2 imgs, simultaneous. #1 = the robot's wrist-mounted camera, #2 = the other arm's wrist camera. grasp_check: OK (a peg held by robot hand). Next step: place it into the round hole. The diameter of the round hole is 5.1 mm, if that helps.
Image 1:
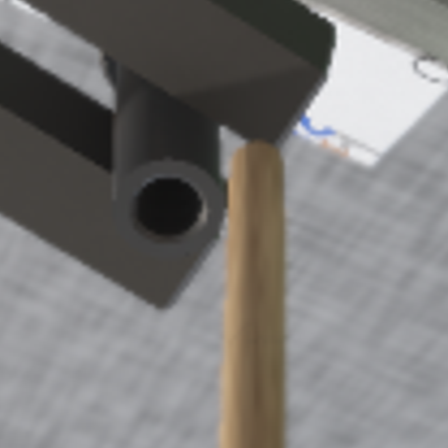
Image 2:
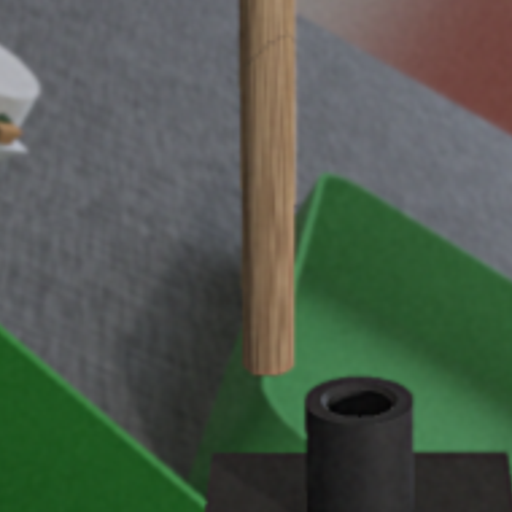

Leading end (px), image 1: [257, 164]
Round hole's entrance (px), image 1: [168, 209]
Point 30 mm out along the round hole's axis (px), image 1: [171, 437]
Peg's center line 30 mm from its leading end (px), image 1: [254, 390]
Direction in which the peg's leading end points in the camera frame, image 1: [0.03, -0.53, 0.85]
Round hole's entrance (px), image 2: [359, 399]
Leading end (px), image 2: [268, 366]
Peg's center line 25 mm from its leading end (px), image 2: [266, 63]
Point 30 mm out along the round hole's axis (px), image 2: [356, 18]
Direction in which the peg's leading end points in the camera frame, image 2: [-0.01, 0.92, 0.39]
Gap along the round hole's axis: 1.3 mm
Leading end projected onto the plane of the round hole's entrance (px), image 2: [268, 380]
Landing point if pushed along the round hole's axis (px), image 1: [256, 156]

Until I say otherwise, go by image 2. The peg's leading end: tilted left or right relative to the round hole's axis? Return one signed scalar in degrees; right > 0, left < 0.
-1

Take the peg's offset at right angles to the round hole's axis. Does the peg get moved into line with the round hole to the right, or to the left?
right

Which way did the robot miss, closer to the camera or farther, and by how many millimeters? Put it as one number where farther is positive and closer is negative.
+3.7 mm

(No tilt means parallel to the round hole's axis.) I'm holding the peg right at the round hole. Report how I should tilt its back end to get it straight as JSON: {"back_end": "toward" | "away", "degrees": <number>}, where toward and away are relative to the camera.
{"back_end": "away", "degrees": 2}

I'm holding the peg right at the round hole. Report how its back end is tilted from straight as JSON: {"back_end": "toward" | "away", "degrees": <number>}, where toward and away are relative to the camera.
{"back_end": "toward", "degrees": 2}
